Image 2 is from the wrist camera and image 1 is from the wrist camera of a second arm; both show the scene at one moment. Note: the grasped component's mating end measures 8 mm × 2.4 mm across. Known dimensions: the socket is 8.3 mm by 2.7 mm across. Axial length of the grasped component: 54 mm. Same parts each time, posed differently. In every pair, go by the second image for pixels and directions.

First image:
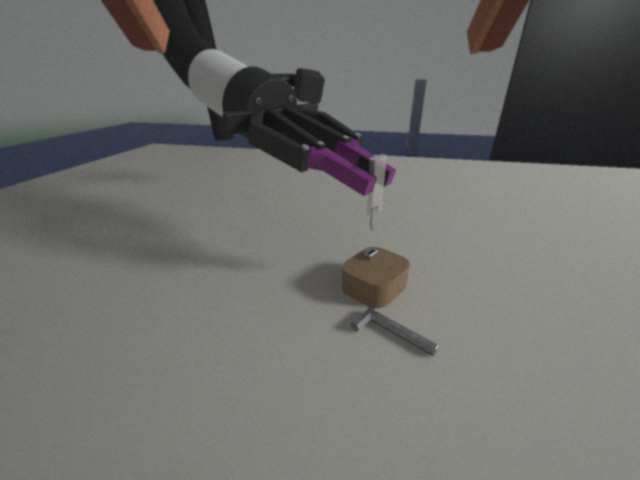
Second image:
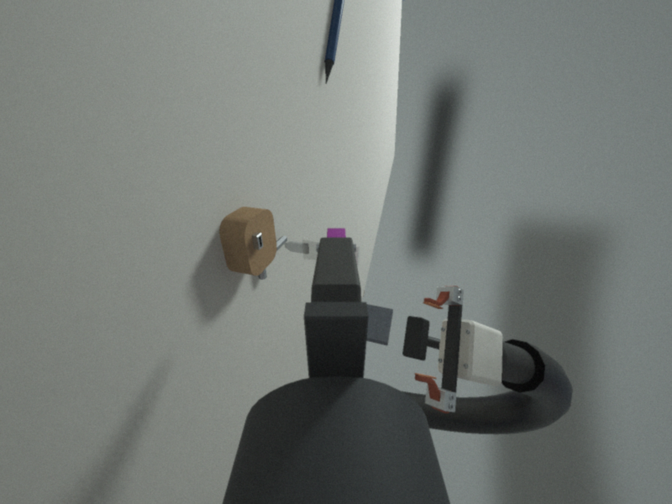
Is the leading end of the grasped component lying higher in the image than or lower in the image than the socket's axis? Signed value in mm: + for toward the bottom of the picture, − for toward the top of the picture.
0.0

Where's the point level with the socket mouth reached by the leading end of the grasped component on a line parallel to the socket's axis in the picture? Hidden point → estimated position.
(260, 241)

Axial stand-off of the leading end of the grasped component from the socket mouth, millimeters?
19.8 mm

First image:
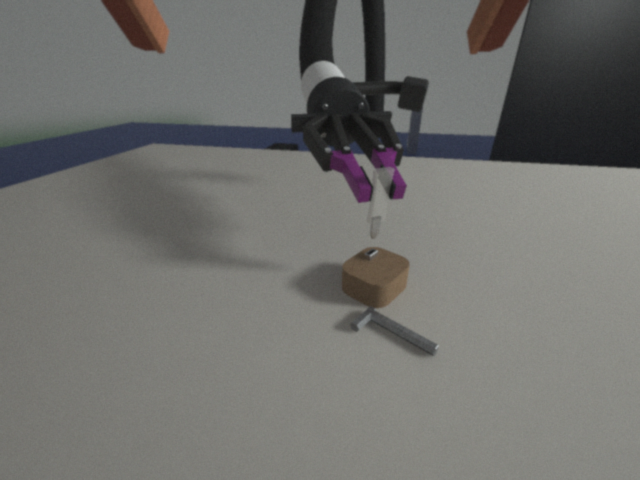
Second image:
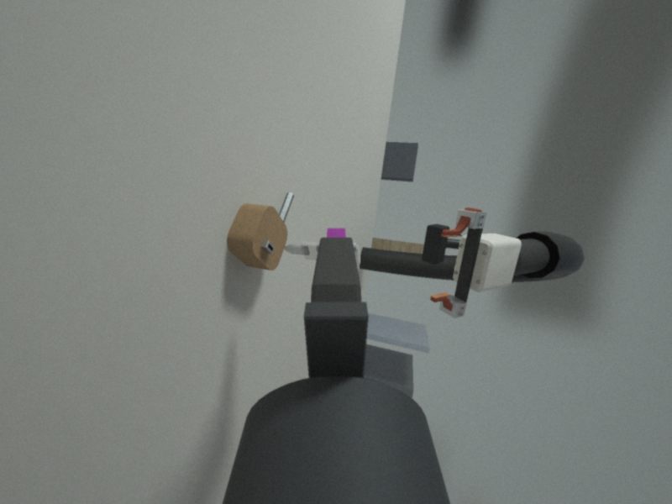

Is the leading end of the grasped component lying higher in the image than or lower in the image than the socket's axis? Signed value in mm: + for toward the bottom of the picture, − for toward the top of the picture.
-0.7

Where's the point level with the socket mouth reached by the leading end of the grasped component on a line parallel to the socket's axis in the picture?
(270, 246)

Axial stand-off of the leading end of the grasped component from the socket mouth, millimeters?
11.8 mm

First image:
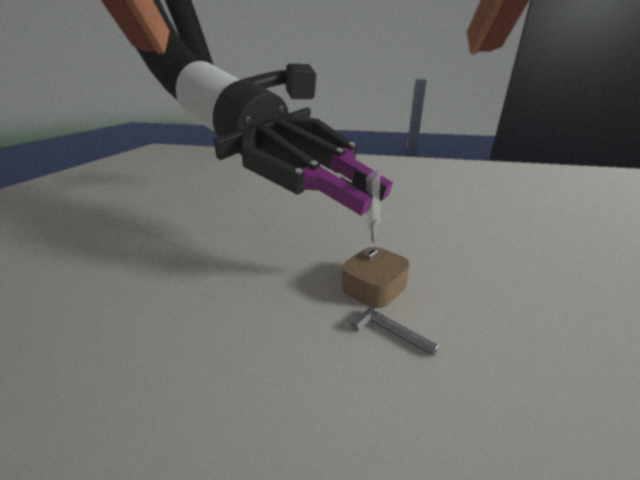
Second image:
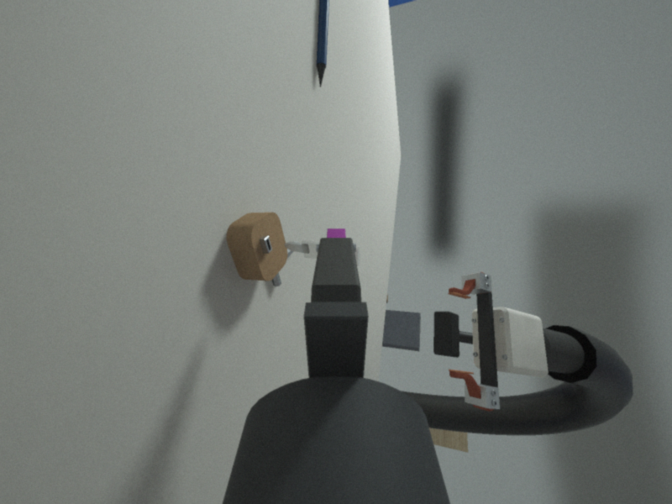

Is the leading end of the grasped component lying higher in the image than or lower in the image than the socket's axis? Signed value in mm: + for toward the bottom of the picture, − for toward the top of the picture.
+0.2

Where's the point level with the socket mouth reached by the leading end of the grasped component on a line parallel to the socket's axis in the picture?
(271, 245)

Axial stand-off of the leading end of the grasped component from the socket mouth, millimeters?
11.1 mm
